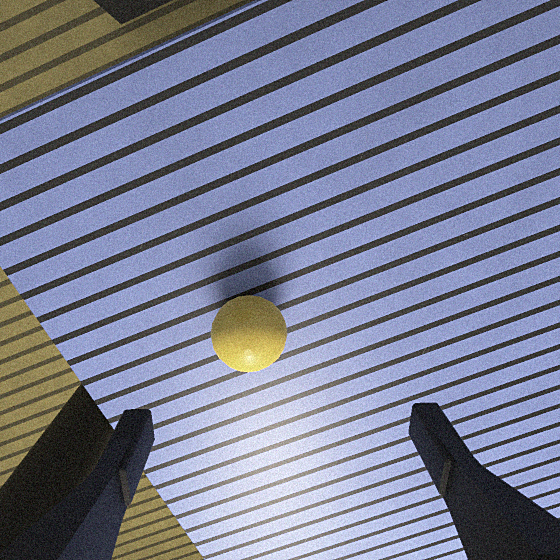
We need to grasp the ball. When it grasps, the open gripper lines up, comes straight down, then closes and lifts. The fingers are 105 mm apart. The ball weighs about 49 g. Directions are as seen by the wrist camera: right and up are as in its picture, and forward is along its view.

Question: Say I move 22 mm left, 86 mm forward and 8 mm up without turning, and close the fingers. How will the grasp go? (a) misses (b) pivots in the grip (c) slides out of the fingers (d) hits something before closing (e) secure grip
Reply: a

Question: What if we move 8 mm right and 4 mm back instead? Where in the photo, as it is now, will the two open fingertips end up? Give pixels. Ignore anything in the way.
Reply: [169, 429] and [431, 423]
